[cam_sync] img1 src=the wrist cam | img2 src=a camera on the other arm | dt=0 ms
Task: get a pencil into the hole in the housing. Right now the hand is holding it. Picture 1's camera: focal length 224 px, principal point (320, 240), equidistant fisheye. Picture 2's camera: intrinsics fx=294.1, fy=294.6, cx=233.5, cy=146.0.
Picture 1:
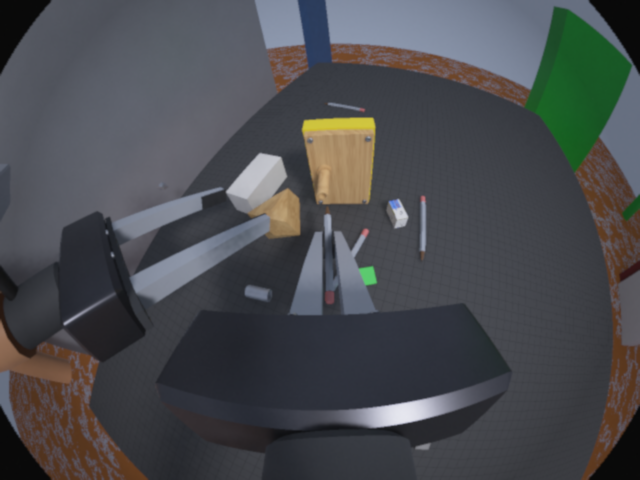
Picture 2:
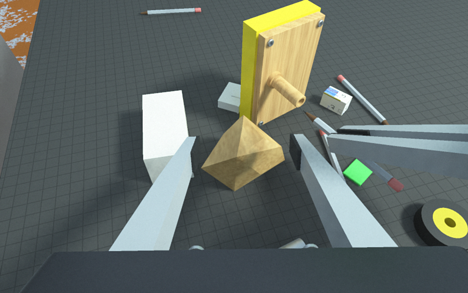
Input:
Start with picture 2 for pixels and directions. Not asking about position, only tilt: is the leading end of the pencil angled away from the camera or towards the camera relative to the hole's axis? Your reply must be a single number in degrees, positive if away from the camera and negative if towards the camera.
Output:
-3
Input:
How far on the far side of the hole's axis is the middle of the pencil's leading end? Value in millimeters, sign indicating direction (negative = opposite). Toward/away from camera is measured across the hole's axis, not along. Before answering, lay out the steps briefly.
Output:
Picture 2: leading end at (303, 110), hole at (300, 102)
Picture 1: leading end at (327, 204), hole at (322, 195)
Let g be the gap along the axis, d the offset away from picture 2's camera, and s the offset downward in picture 2
s ≈ 4.3 mm
In picture 2 it looks 6.8 mm out along the axis: 0.89 g + 0.46 d = 6.8
In picture 1 it looks 5.2 mm across the axis (right is positive): 0.76 d - 0.65 s = 5.2
Solving: g = 2.2 mm, d = 10.5 mm
=> 10.5
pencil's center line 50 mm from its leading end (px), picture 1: (328, 246)
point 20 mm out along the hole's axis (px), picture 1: (321, 211)
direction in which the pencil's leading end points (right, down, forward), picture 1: [-0.01, -0.88, 0.48]
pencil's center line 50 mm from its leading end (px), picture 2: (346, 145)
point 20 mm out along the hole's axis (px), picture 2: (316, 115)
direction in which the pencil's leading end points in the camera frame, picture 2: [-0.61, -0.64, 0.47]
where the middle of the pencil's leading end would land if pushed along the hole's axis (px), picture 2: (301, 109)
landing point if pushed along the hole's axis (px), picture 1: (327, 202)
